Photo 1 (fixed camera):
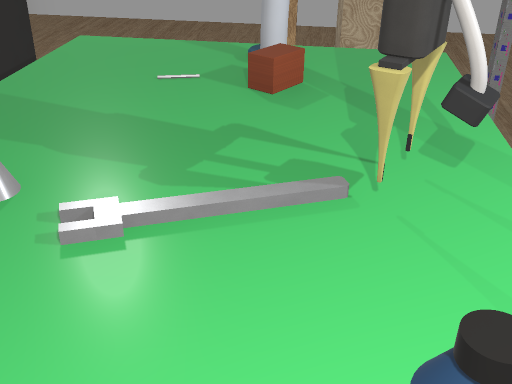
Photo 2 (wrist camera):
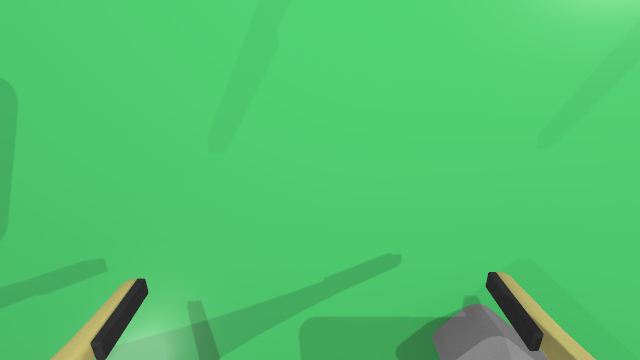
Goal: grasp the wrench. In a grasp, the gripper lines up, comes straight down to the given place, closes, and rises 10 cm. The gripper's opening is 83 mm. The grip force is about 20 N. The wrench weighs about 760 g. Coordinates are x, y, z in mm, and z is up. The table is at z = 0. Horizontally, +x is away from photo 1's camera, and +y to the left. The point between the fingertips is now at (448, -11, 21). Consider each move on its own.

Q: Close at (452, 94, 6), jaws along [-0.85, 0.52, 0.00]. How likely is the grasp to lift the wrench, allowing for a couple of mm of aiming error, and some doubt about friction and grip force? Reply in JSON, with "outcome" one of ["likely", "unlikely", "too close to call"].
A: {"outcome": "unlikely"}

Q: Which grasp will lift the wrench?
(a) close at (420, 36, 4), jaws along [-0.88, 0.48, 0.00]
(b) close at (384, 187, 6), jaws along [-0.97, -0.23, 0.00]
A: (b)
